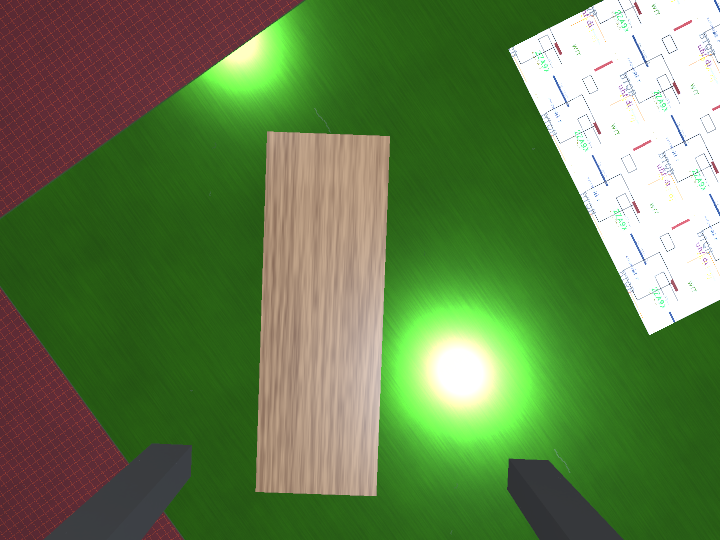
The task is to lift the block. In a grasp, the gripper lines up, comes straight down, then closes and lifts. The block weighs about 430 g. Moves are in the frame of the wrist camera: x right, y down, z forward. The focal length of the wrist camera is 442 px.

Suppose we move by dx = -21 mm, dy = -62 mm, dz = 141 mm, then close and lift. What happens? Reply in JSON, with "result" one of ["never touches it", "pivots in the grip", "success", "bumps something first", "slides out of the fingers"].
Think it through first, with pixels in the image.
Open fingertips: [244, 262] and [397, 268]
Their height above the table: 18 mm
Way in: clear.
The fingers overlap it by 40 mm from their tips.
Width at the pads: 65 mm
Once gripped, the pads press on it head-on.
Weight: about 430 g
Center of mass: [326, 309], 26 mm horizontally from the middle of where it's gripped
The pads can hold that.
Answer: {"result": "success"}
